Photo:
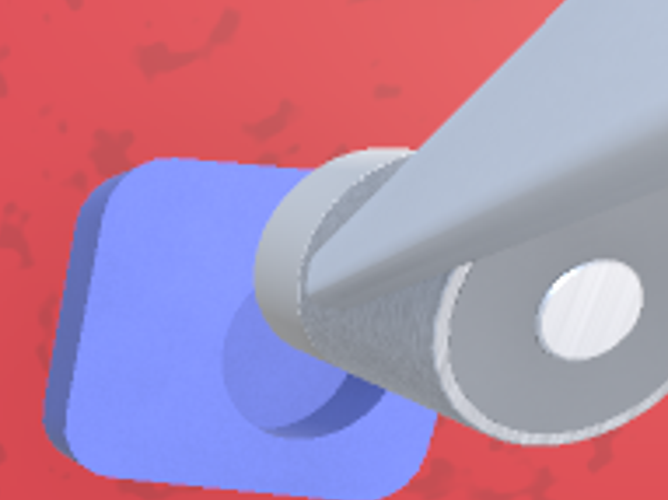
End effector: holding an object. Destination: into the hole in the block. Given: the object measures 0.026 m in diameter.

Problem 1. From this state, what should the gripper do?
Tilt the object's tail end 8 degrees up in the image, pivoting on its tip. Shift the object 13 mm down in the image and 4 mm away from the camera. Then push it straight in.
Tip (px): (354, 256)
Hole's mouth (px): (312, 350)
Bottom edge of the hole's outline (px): (298, 439)
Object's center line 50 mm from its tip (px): (583, 310)
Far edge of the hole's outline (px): (403, 351)
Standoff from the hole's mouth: 20 mm
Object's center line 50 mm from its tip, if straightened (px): (598, 234)
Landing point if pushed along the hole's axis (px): (296, 261)
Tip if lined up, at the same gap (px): (372, 356)
